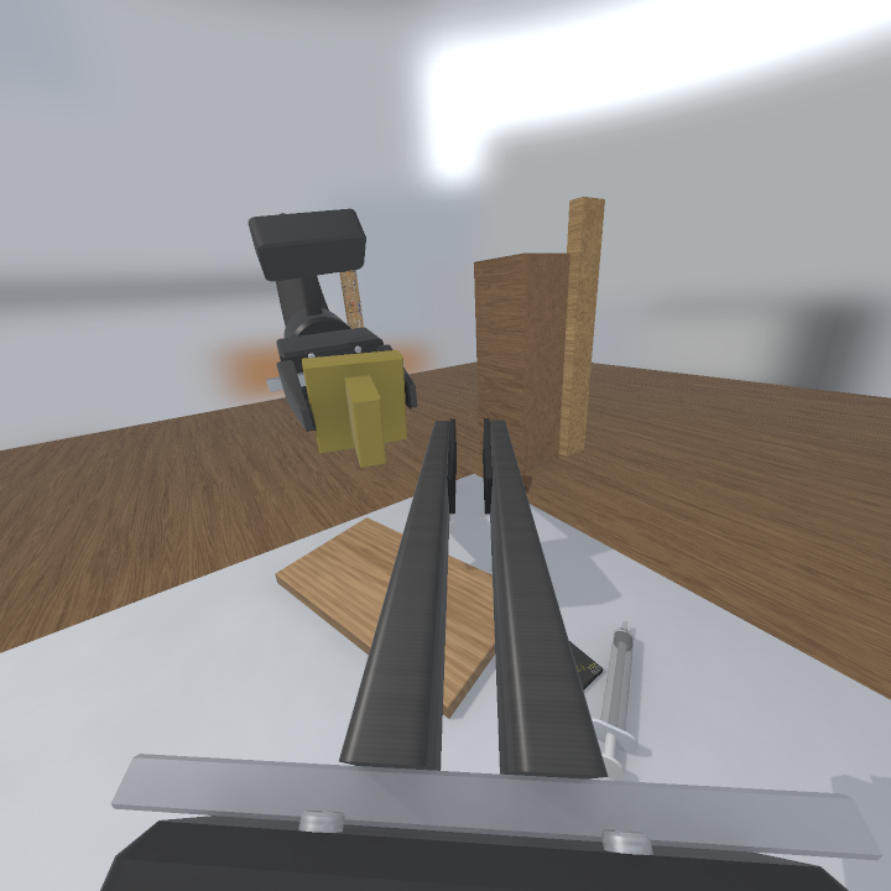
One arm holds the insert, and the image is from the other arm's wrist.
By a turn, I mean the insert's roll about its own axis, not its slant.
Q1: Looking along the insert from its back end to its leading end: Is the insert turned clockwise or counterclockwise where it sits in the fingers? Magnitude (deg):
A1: counterclockwise, 3 deg
